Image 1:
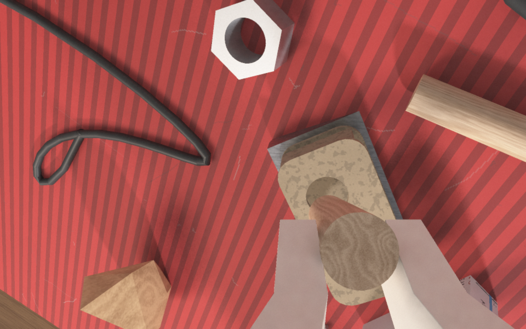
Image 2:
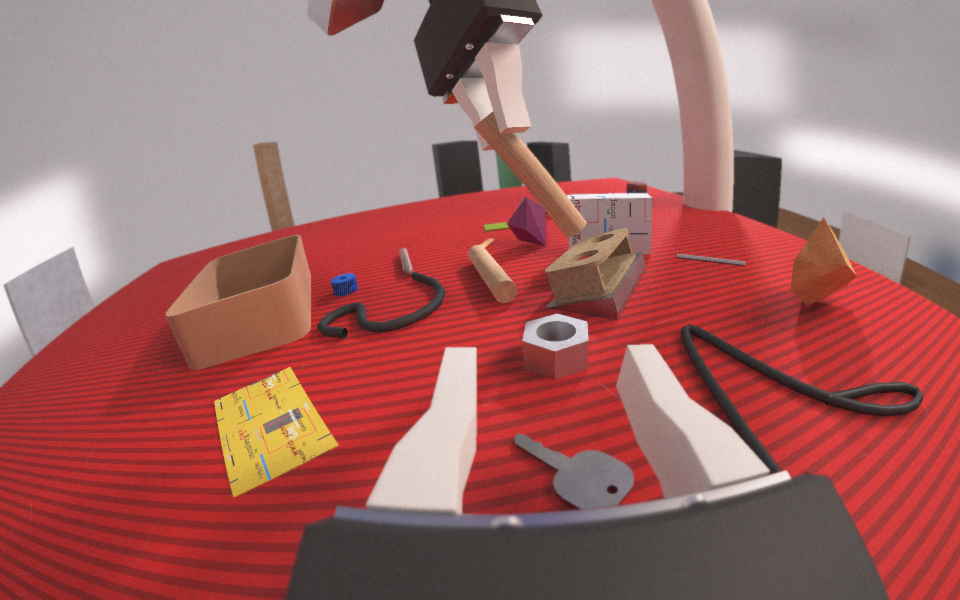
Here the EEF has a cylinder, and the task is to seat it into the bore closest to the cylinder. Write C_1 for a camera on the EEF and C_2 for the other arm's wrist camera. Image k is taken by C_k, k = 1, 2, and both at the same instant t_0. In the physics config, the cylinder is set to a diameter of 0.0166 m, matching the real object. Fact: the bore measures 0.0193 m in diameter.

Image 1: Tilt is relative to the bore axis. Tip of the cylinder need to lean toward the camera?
Yes
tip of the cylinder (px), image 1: x=328, y=215
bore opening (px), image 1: x=327, y=196
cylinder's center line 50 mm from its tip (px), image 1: x=340, y=228
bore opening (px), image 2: x=584, y=255
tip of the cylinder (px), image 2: x=576, y=228
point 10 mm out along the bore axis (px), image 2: x=580, y=241
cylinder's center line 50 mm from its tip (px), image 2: x=528, y=169
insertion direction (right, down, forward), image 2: [0.37, 0.90, 0.23]
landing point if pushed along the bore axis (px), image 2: x=584, y=255
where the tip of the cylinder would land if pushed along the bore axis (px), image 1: x=327, y=196
